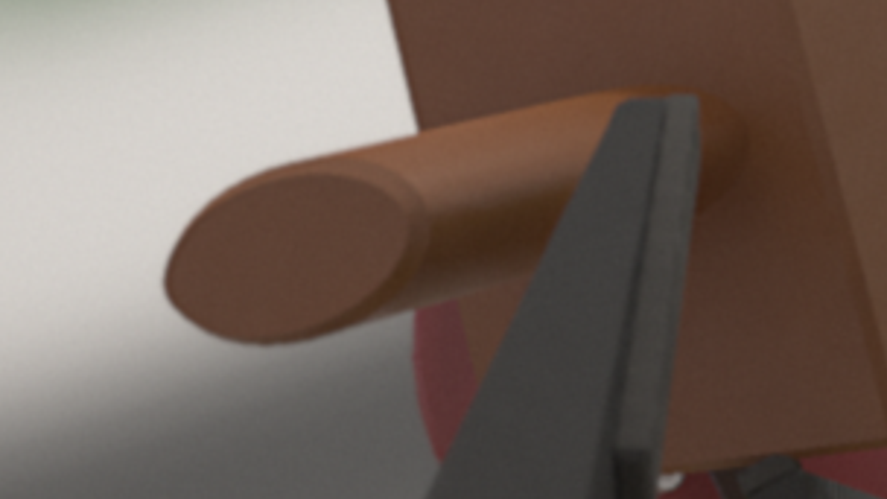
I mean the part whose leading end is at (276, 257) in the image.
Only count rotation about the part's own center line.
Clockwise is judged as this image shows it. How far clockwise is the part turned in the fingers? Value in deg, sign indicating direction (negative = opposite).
17
